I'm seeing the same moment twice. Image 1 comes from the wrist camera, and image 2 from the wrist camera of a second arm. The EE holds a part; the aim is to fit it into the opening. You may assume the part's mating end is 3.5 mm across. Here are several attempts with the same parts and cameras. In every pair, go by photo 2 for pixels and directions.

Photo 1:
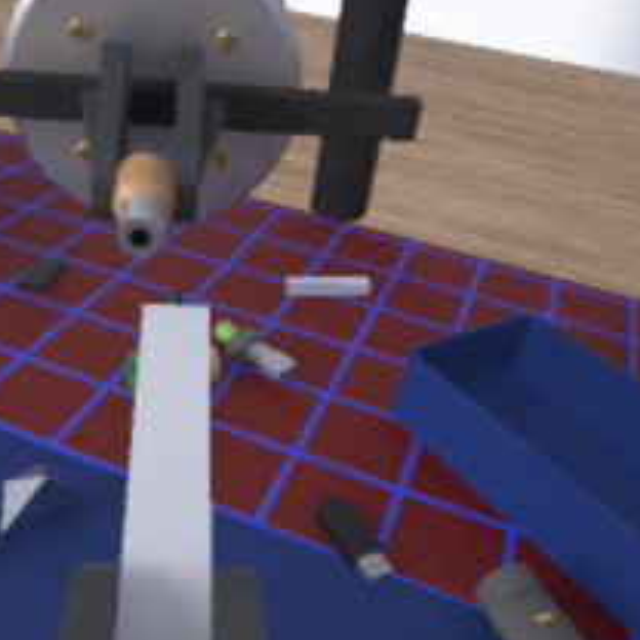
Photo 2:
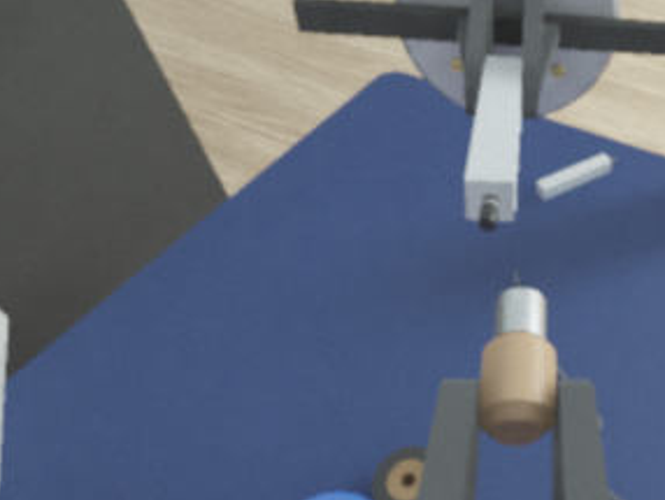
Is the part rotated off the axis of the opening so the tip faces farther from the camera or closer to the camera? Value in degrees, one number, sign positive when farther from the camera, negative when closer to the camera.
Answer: -2.4
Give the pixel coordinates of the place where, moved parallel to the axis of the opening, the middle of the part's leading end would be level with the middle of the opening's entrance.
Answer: [479, 299]

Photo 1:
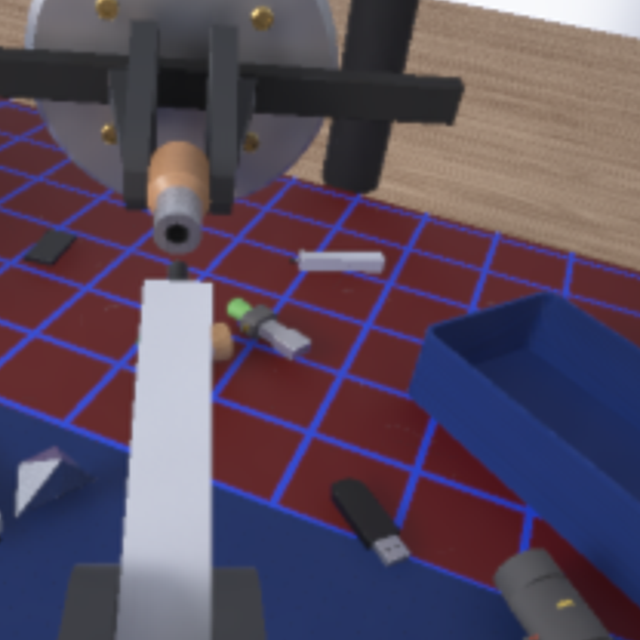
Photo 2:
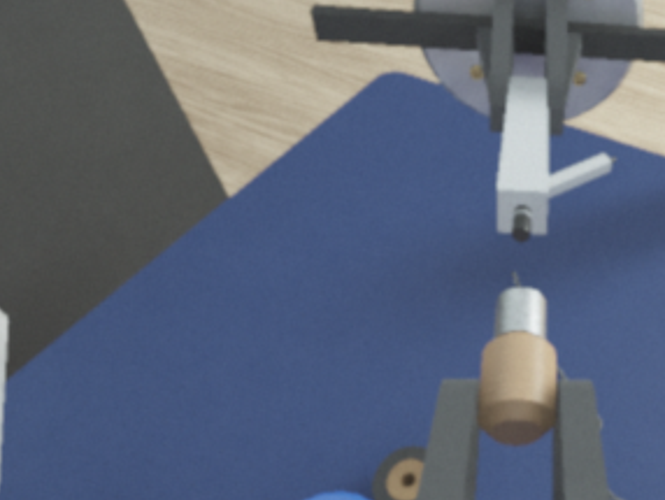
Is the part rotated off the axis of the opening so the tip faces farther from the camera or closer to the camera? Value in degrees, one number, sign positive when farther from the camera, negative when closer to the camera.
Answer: -7.0
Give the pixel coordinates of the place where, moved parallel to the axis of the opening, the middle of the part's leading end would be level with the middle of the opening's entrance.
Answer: [518, 291]

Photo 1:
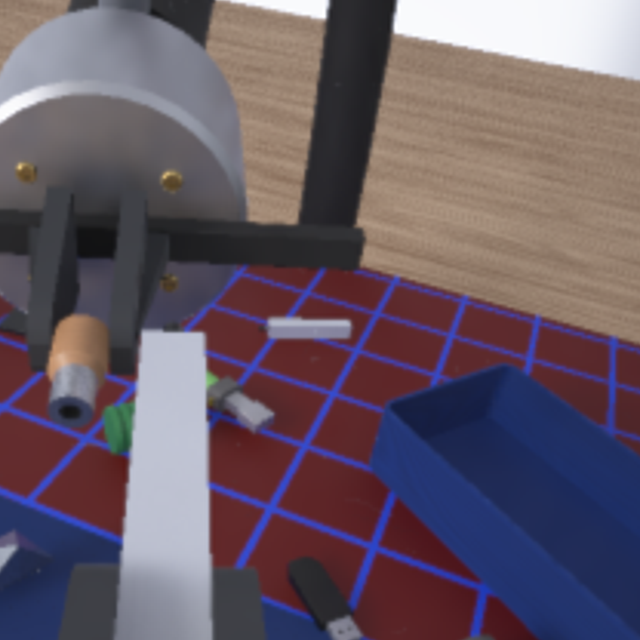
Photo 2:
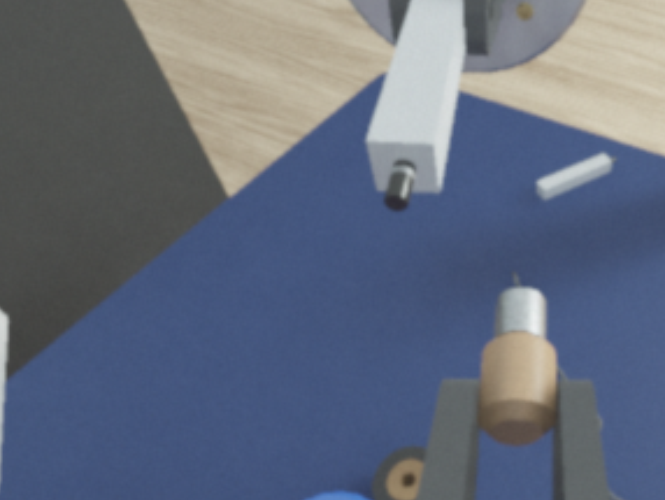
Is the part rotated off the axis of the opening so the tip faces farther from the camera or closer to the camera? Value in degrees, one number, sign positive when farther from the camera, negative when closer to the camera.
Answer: +4.9
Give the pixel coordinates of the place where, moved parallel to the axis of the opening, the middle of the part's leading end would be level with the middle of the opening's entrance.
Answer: [395, 205]

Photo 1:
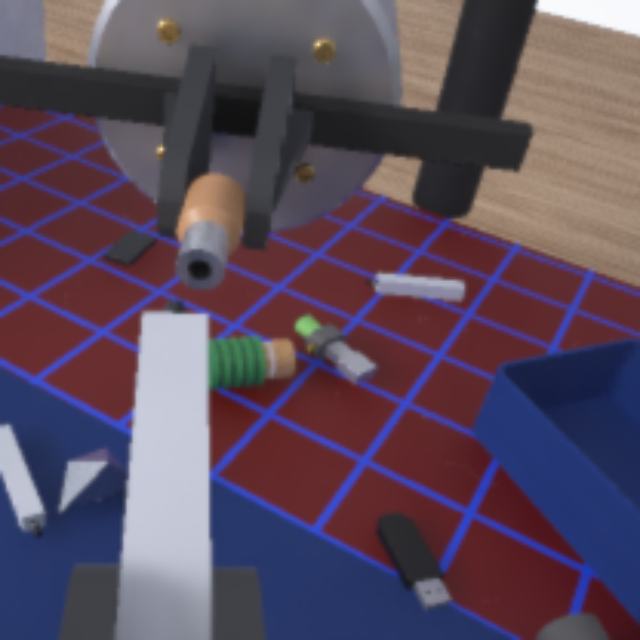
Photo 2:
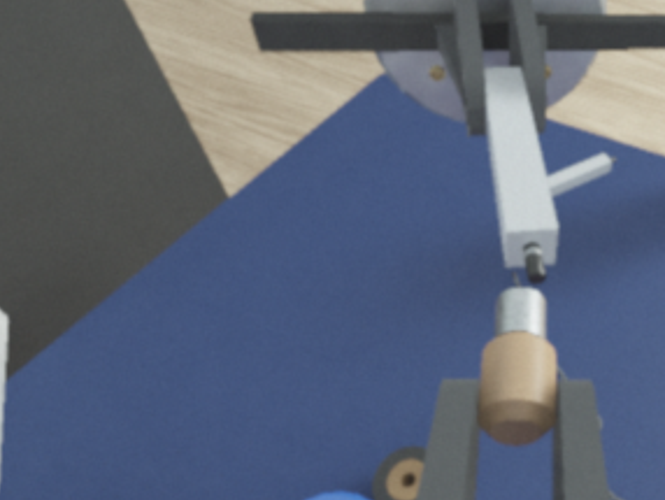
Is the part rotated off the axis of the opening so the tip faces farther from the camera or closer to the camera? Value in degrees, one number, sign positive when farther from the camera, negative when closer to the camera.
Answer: +2.7
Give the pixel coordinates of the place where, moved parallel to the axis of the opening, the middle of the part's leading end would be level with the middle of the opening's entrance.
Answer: [536, 312]

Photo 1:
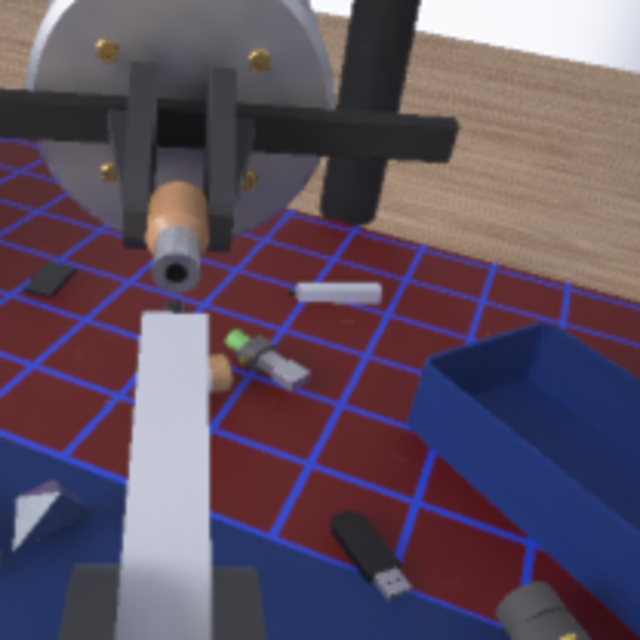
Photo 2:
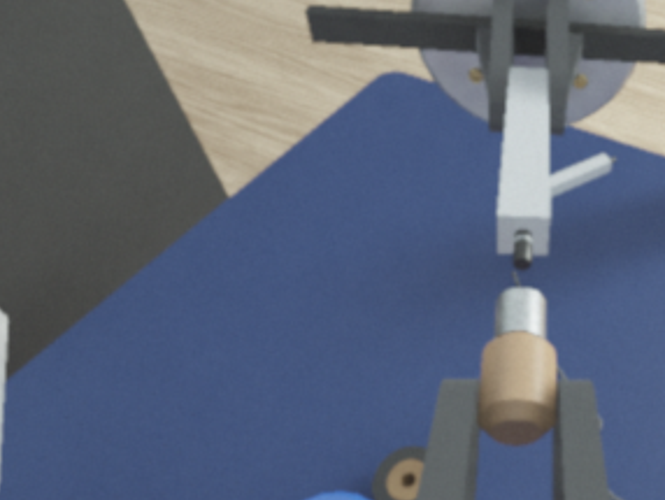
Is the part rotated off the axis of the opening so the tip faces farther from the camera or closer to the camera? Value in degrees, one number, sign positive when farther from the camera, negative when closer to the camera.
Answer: 0.0
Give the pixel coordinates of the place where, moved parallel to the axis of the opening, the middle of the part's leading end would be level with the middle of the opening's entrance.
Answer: [520, 304]

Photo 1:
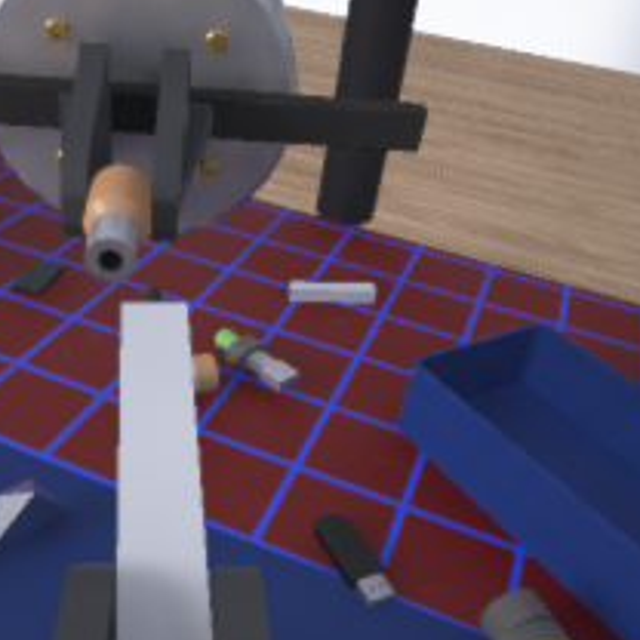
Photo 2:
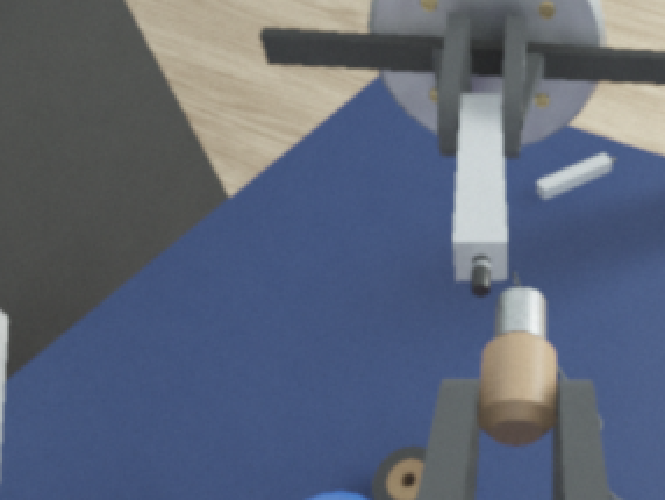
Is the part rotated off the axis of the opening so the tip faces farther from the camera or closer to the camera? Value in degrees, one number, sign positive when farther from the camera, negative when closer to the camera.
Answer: -2.9
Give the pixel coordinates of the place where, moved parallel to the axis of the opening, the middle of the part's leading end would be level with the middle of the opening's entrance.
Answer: [478, 313]
